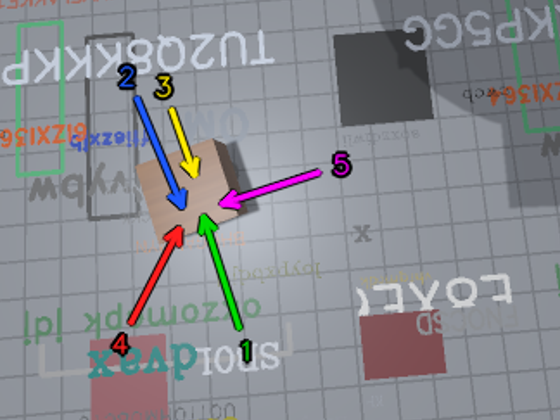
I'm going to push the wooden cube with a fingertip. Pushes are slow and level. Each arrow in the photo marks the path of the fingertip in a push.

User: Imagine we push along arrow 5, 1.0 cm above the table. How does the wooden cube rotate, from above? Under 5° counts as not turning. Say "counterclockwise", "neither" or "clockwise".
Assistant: clockwise
